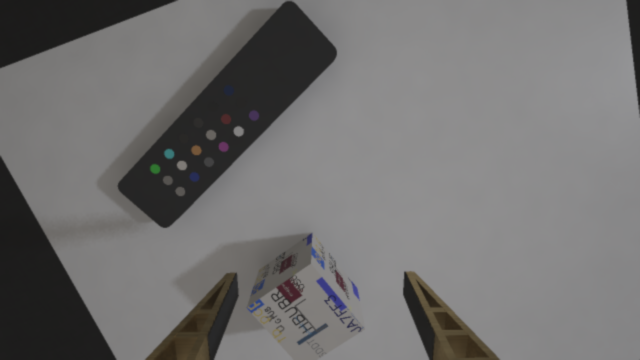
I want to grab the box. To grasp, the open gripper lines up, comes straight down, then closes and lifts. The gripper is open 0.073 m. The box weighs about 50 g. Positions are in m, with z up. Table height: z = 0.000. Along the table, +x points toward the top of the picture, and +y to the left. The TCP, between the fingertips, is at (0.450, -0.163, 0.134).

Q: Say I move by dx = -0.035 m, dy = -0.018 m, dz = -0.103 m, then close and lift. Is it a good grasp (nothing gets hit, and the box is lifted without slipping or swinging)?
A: No

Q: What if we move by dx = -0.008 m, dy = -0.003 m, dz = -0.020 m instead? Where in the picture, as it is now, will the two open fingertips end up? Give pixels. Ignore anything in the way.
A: (252, 277) and (398, 276)

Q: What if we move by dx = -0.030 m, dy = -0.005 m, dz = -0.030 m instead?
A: (261, 303) and (395, 302)

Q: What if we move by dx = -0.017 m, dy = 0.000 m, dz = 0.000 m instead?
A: (240, 318) and (401, 317)

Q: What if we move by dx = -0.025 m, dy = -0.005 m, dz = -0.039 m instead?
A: (265, 287) and (394, 286)

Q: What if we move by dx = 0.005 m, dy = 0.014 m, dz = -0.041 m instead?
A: (227, 235) and (360, 234)

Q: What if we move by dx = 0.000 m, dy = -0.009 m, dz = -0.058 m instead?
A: (274, 232) and (396, 231)

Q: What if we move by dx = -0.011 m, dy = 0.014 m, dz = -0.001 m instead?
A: (208, 303) and (369, 302)
